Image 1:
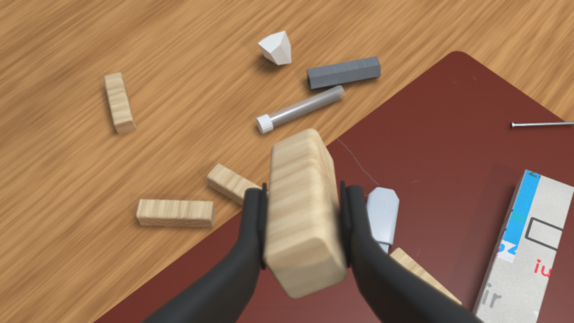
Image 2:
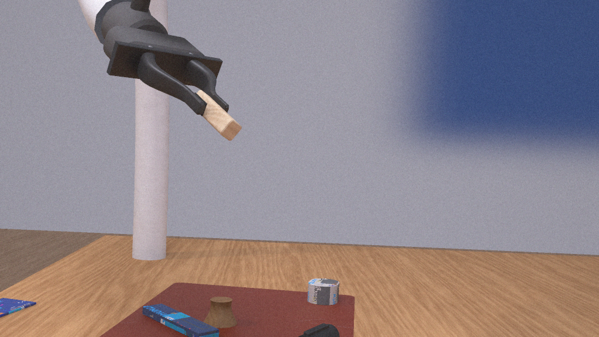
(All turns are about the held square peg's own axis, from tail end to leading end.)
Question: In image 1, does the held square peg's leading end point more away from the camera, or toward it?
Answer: Away

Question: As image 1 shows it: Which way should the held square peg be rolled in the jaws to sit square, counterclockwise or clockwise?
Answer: Clockwise

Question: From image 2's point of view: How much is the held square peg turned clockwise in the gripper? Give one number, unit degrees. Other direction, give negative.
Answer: +25

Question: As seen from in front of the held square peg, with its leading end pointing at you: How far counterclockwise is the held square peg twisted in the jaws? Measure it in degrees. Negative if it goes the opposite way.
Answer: -25

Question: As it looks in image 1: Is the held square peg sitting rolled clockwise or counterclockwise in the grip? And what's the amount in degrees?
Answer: Counterclockwise, 25°
